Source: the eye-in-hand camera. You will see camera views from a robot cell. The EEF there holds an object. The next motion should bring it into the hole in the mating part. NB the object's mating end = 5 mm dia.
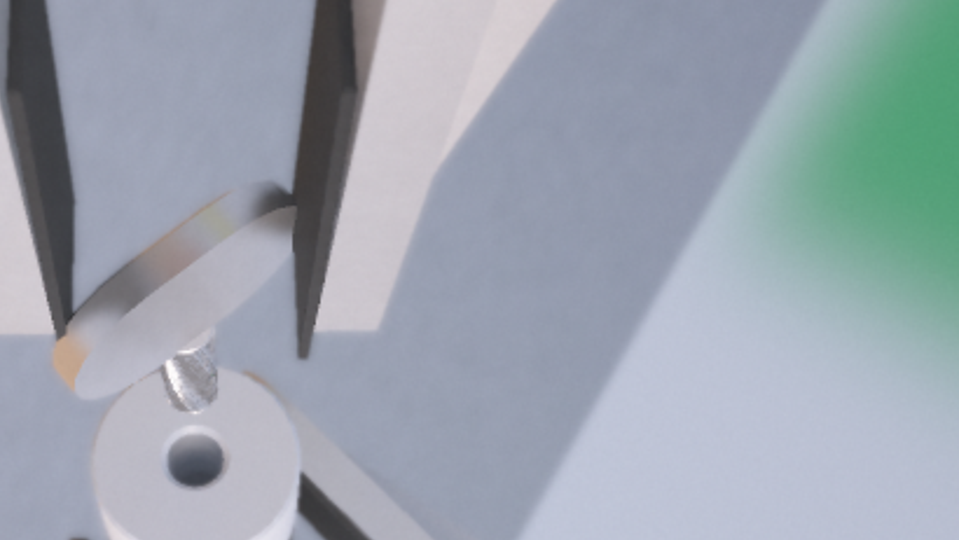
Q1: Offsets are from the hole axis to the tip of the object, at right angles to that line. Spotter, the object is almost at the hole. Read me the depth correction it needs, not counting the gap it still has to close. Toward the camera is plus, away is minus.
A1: +3.1 mm
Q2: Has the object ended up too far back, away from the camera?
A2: Yes
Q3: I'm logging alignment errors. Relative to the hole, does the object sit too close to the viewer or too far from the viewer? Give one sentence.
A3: It sits too far from the viewer.
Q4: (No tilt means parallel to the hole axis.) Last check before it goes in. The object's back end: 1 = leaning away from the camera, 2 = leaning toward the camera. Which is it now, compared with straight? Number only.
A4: 2
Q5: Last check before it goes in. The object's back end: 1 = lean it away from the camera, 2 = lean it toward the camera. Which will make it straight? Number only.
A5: 1
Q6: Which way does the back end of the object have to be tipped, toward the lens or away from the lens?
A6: Away from the lens
